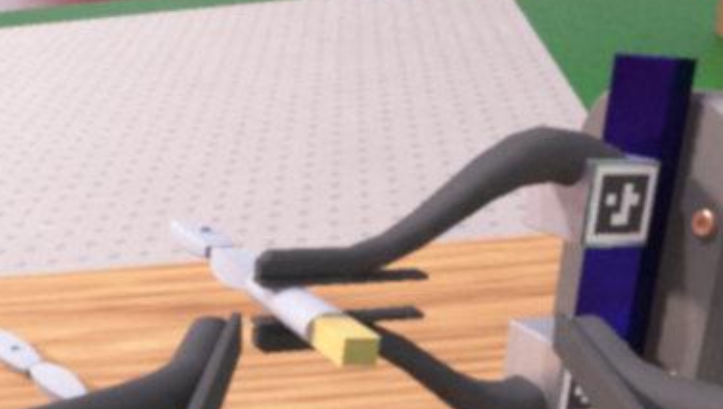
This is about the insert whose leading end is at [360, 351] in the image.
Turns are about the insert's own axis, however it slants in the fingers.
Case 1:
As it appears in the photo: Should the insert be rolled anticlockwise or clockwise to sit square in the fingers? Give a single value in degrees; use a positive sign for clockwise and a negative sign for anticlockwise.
-4
